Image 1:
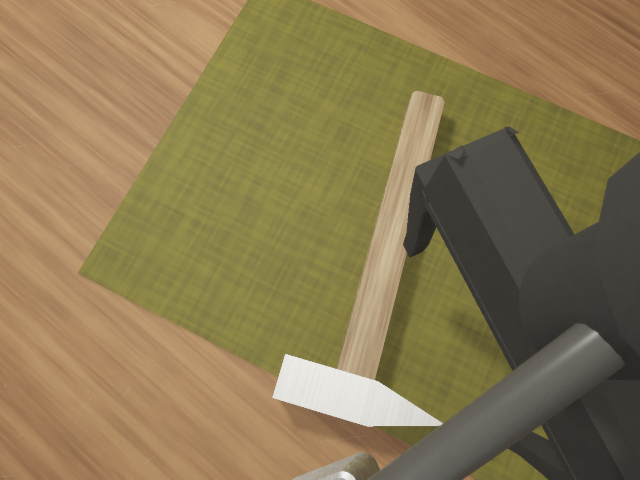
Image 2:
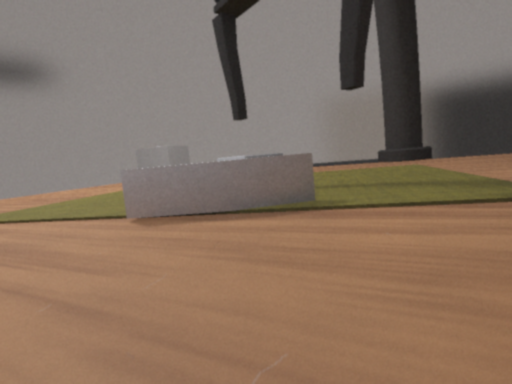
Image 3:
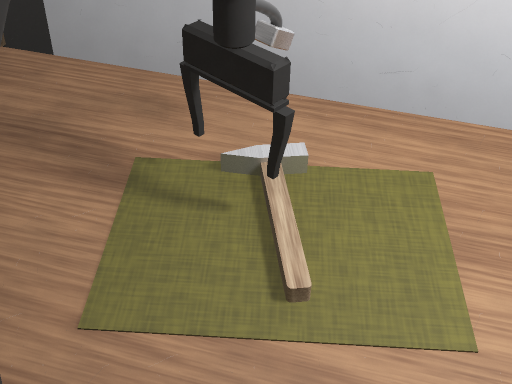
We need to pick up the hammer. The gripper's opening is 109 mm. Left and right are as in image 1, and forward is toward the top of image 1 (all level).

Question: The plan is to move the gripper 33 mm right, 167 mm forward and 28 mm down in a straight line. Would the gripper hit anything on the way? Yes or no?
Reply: No
